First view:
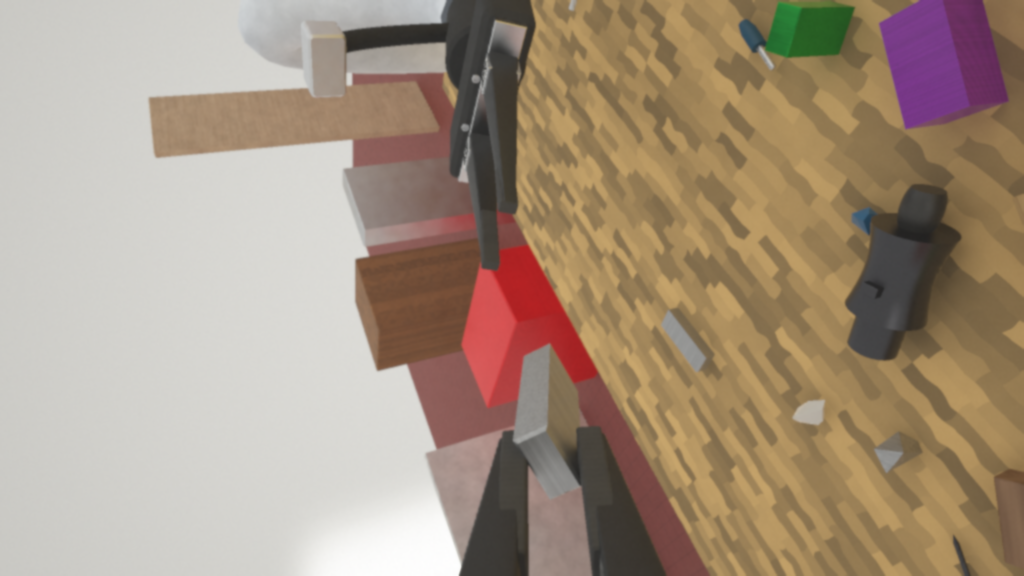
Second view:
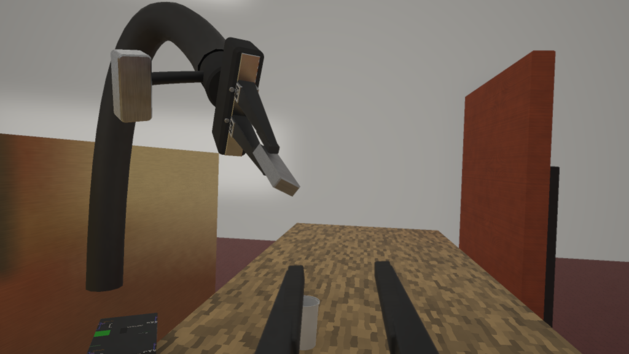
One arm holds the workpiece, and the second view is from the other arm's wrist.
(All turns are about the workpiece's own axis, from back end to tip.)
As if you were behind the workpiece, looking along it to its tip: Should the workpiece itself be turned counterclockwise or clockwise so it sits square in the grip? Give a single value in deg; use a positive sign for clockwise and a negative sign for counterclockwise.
25

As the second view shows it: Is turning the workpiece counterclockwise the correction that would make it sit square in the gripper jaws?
yes

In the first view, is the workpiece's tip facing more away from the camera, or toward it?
away

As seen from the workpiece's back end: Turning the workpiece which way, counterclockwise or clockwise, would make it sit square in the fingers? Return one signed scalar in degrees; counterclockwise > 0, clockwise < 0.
-25

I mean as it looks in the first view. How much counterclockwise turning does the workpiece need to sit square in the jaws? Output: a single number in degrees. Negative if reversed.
-25
